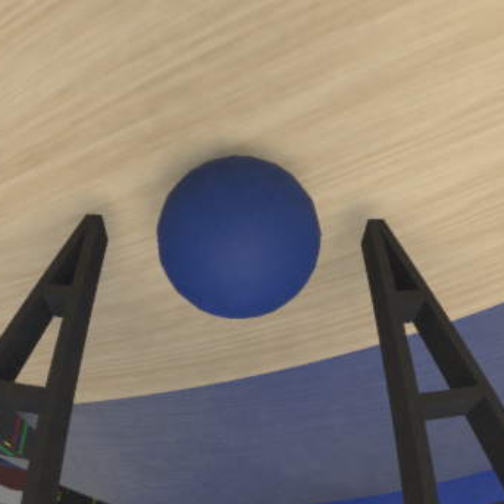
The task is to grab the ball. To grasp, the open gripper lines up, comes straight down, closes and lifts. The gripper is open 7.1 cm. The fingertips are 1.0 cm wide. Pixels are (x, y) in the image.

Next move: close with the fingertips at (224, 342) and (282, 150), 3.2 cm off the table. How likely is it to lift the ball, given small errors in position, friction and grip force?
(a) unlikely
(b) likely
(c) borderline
c
